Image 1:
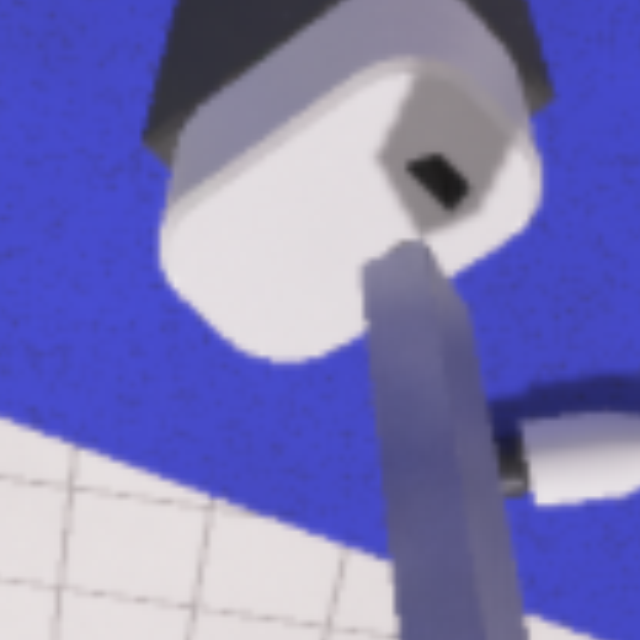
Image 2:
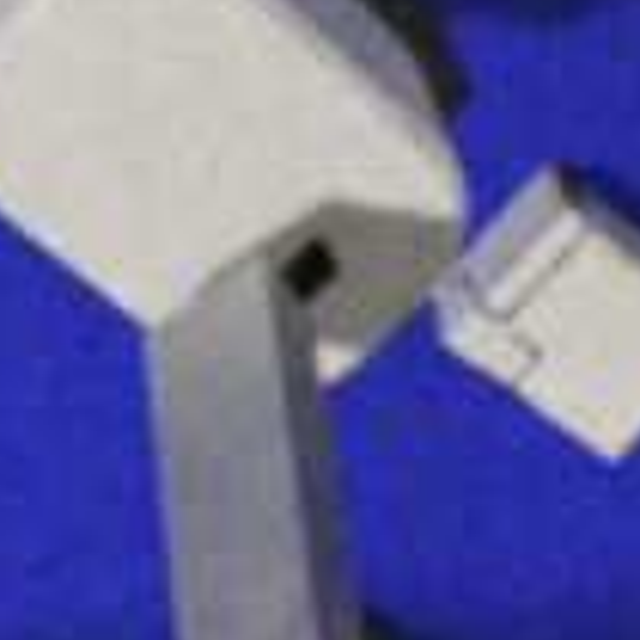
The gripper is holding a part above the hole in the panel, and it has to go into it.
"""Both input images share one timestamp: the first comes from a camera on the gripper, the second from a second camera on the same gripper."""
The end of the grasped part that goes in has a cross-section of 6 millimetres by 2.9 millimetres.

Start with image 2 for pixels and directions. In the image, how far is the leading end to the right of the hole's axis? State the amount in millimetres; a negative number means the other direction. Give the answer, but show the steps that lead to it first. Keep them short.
Leading end at (222, 281), hole at (300, 281)
Gap along the axis ≈ 2.9 mm
Pushed straight in, it lands at (217, 259)
Its miss has a component of 75.2 px left
Scale that way ≈ 15.39 px/mm
Offset = 75.2 / 15.39 = 4.9 mm
Answer: -4.9

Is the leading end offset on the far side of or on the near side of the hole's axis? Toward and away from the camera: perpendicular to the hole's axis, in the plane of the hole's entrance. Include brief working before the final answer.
Image 2: leading end at (222, 281), hole at (300, 281)
Image 1: leading end at (409, 250), hole at (441, 180)
Let g be the gap along the axis, d the offset away from image 2's camera, and s the offset to the right in image 2
s ≈ -4.9 mm
In image 2 it looks -1.7 mm out along the axis: 0.5 g + 0.87 d + 0.02 s = -1.7
In image 1 it looks -3.4 mm across the axis (right is positive): 1.0 d = -3.4
Solving: g = 2.7 mm, d = -3.4 mm
Answer: Near side

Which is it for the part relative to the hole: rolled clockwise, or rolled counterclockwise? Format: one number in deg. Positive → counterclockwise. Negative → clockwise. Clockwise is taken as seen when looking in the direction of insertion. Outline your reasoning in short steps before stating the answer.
Across its leading end, its midline runs from (204, 293) to (240, 269)
Matched to the hole, that would run from (207, 295) to (237, 267)
So it's rolled about 11° clockwise
Answer: -11

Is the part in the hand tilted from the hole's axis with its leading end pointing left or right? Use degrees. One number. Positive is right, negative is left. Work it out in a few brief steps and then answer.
Leading end at (222, 281)
30 mm back along its center line: (260, 566)
If it were straight, that would be at (286, 543)
The difference has a component of 31.9 px left
At about 17.92 px/mm, that's 31.9 / 17.92 = 1.8 mm
Its back end leans asin(1.8 / 30) = 3° that way, so its leading end points right
Answer: 3
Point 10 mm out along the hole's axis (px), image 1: (450, 248)
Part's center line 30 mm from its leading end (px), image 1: (450, 535)
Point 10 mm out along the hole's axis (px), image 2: (323, 359)
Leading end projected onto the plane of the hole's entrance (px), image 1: (407, 231)

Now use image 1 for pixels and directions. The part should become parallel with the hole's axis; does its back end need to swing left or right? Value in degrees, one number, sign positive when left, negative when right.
2
